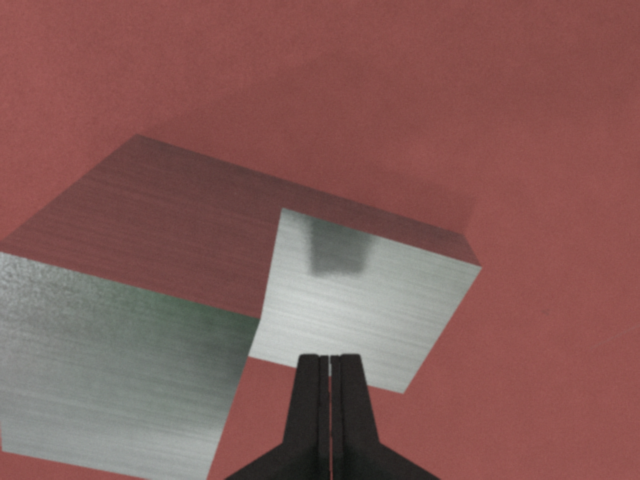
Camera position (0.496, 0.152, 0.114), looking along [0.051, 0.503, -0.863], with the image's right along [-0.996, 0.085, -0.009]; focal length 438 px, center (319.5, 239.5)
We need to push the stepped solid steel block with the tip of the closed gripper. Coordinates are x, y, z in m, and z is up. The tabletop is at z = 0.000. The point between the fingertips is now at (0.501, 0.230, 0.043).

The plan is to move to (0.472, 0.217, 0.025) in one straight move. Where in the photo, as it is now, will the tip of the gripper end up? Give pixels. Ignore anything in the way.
(443, 279)

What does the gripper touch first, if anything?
Nothing

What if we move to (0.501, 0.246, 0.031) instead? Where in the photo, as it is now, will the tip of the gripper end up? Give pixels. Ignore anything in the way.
(333, 384)

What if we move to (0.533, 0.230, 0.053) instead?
(177, 424)

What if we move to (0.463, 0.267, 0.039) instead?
(476, 452)

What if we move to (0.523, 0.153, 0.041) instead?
(140, 9)

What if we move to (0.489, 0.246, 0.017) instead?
(371, 346)
